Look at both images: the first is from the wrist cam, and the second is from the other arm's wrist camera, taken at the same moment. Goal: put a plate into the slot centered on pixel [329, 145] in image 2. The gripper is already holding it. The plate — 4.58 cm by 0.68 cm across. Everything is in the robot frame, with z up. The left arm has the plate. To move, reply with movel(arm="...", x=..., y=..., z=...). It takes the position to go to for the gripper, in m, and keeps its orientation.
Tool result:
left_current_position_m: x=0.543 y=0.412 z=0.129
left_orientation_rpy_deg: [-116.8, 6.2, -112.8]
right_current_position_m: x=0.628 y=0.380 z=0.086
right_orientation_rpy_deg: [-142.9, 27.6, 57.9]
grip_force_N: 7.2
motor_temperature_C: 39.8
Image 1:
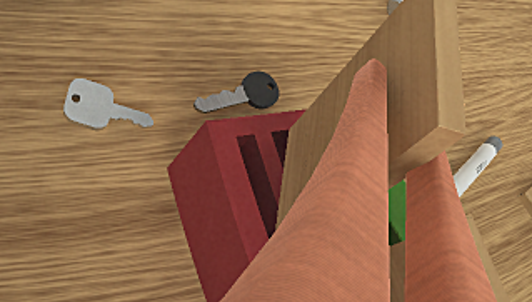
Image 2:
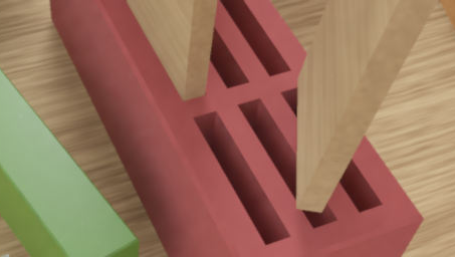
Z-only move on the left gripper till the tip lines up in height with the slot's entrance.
movel(arm="left", x=0.543, y=0.412, z=0.124)
